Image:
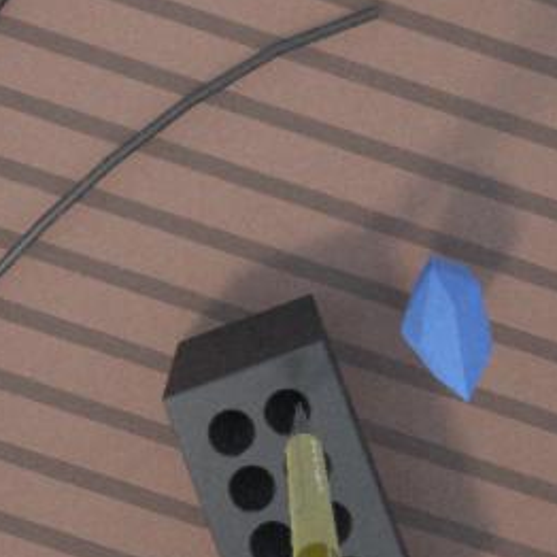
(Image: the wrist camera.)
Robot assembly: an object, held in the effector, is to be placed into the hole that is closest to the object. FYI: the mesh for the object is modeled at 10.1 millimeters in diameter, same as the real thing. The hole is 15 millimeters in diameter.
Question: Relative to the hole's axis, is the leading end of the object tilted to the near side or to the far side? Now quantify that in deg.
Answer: 0.0°
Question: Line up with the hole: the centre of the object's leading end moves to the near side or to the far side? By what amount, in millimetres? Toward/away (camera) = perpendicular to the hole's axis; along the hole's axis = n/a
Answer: Far side, 3.9 mm
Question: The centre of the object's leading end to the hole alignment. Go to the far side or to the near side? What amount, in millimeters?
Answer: Far side, 3.9 mm
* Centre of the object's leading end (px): (298, 403)
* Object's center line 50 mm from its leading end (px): (312, 524)
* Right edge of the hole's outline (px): (310, 410)
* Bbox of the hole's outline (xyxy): [264, 389, 310, 436]
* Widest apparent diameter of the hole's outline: 47 px
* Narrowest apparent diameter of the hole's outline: 46 px
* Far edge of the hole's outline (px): (289, 435)
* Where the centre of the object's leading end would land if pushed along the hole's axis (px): (298, 399)
